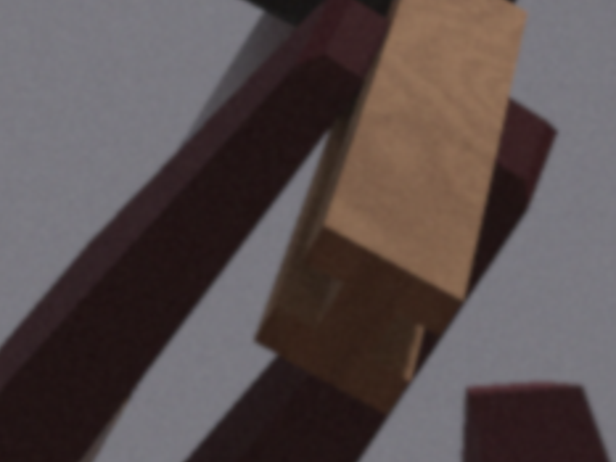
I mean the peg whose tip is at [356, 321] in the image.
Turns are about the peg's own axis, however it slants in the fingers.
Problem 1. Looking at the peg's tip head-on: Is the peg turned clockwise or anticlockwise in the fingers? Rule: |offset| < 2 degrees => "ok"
anticlockwise
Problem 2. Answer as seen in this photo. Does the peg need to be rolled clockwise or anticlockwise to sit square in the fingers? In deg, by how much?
3.8 degrees clockwise
